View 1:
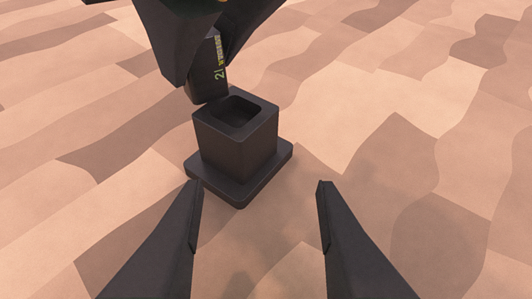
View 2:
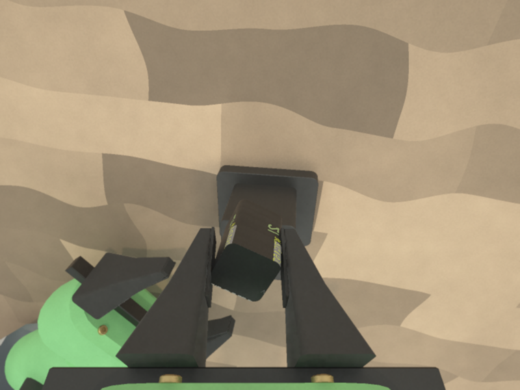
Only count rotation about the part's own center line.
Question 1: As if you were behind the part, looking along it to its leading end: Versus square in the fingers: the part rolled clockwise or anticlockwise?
Clockwise
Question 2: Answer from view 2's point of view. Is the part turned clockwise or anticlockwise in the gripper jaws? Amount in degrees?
Clockwise, 24.5 degrees
